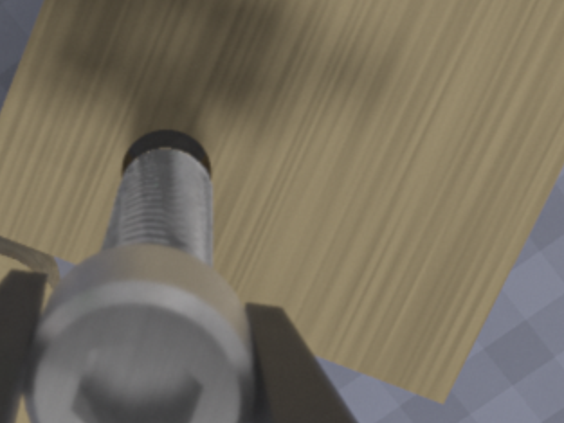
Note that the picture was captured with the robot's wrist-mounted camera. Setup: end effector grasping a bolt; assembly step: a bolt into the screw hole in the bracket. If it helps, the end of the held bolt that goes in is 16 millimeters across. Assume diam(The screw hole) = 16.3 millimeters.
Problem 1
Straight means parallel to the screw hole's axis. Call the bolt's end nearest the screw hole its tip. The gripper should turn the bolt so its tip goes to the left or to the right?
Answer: So the tip goes to the left.
